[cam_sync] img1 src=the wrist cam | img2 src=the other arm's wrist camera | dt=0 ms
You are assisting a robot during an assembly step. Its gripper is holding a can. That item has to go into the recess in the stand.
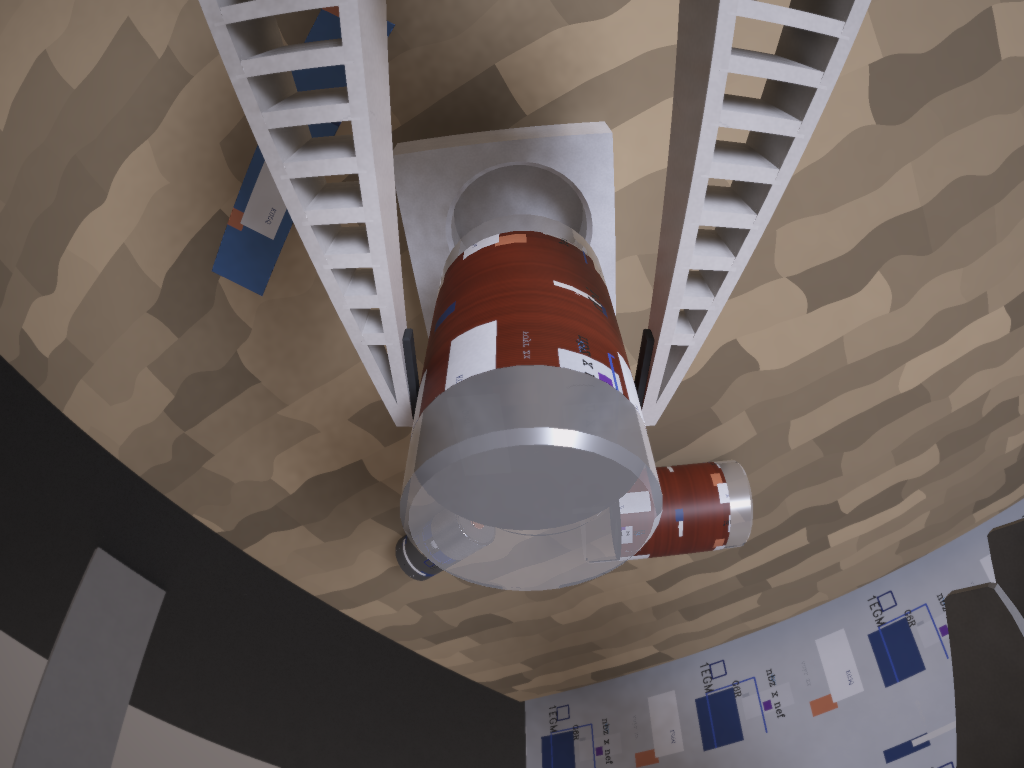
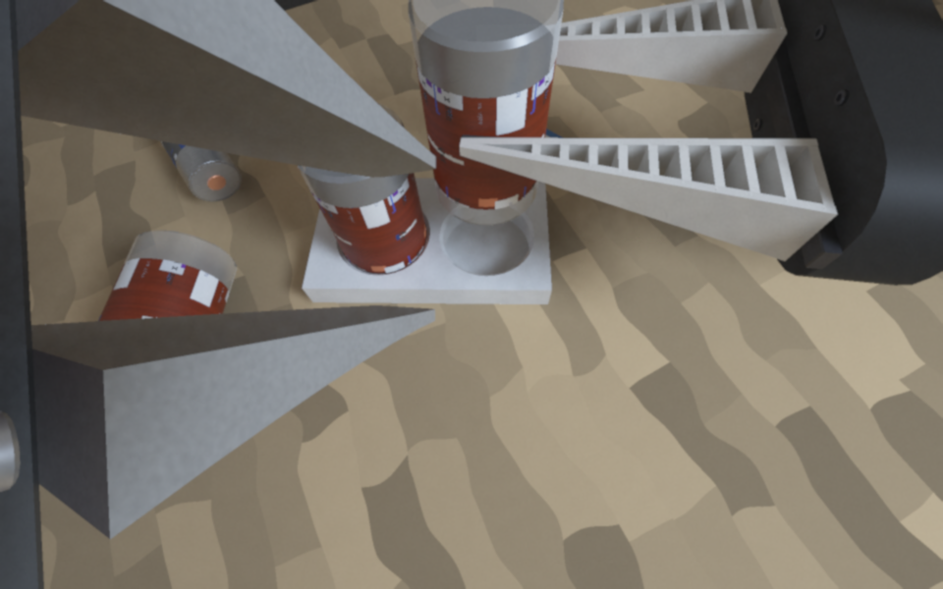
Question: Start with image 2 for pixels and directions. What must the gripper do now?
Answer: It's lined up and straight, so push it straight in.
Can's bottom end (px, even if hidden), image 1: (522, 286)
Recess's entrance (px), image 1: (519, 231)
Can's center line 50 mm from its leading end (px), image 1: (526, 384)
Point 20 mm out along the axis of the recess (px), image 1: (520, 253)
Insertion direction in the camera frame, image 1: [-0.01, -0.63, 0.77]
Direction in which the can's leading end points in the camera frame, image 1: [-0.01, -0.63, 0.77]
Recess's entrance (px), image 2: (486, 234)
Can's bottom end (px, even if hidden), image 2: (486, 186)
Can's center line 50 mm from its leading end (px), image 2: (486, 107)
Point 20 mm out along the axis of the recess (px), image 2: (486, 214)
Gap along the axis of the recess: 4.4 cm
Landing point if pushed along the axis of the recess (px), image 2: (486, 234)
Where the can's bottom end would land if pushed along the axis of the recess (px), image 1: (519, 231)
